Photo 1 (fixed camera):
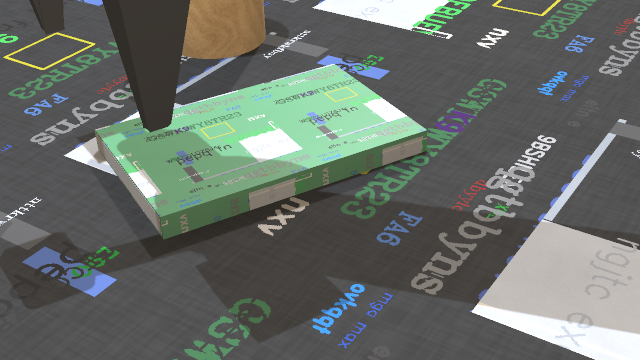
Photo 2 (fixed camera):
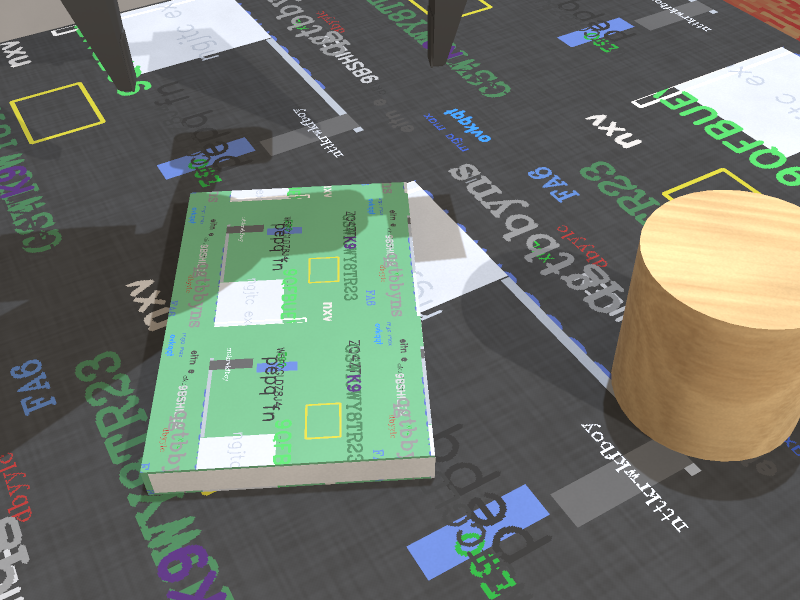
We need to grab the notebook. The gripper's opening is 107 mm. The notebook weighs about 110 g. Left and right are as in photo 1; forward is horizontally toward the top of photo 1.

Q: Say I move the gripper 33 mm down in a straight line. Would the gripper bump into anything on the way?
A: No.
